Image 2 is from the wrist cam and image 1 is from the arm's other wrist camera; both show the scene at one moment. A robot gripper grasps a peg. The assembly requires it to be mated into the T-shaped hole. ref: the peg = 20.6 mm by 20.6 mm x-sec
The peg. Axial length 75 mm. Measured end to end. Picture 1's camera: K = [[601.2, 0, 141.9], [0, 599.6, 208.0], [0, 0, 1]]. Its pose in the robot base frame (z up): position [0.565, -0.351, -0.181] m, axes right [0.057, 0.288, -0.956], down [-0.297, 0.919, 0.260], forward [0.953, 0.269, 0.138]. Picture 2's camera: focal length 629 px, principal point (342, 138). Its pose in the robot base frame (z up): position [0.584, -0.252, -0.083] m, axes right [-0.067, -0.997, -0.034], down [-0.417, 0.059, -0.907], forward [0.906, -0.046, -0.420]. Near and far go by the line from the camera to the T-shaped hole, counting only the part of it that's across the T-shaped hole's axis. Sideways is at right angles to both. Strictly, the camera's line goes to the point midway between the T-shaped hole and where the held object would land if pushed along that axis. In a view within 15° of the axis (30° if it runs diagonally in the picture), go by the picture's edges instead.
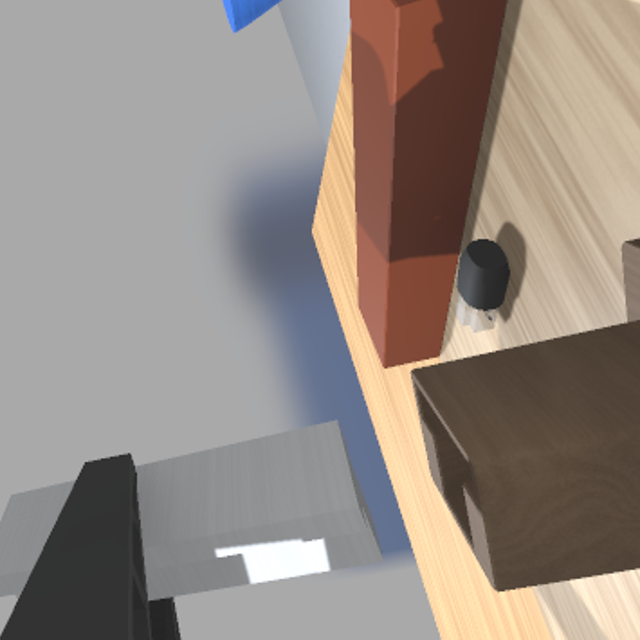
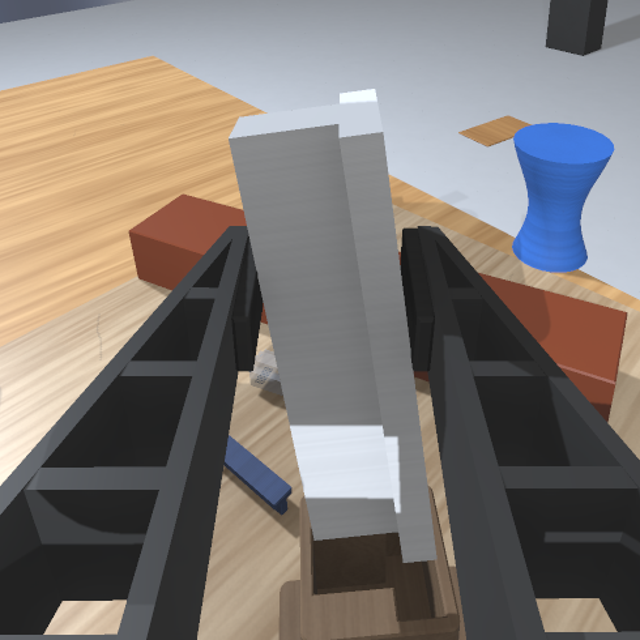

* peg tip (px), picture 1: (362, 500)
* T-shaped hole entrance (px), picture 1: (449, 471)
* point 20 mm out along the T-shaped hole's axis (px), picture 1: (341, 492)
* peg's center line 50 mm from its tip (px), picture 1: (120, 547)
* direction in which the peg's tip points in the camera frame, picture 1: [0.91, -0.32, -0.26]
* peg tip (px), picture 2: (371, 510)
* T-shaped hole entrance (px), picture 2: (373, 554)
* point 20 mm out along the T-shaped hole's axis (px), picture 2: (371, 484)
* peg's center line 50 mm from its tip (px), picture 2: (331, 270)
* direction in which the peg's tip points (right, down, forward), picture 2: [0.14, 0.93, 0.33]
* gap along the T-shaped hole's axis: 16.7 mm
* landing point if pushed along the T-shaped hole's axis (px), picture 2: (373, 567)
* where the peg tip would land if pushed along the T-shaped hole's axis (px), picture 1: (455, 482)

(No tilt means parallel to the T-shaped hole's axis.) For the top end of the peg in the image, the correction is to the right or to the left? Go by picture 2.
right

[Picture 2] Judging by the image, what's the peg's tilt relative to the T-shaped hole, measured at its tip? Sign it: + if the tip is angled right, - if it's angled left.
6°

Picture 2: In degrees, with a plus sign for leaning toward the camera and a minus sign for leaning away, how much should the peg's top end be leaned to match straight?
+5°

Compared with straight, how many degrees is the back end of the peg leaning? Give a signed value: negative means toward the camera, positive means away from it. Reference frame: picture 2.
+5°

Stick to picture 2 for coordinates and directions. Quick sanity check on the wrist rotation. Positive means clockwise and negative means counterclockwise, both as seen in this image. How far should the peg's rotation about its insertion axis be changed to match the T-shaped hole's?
-3°

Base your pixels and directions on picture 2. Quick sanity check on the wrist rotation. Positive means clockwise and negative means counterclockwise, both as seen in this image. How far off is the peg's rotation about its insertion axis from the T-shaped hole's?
3°

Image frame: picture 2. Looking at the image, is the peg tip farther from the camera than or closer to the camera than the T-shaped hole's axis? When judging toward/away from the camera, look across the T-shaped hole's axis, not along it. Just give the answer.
closer

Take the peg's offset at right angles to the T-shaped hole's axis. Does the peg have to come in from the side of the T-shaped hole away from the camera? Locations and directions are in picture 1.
No
